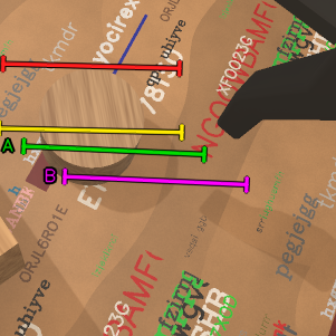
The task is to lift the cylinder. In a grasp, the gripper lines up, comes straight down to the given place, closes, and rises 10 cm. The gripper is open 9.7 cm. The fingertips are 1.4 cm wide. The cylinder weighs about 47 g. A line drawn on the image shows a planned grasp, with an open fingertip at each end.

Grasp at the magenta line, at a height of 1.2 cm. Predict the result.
A finger hits the cylinder on the way in.
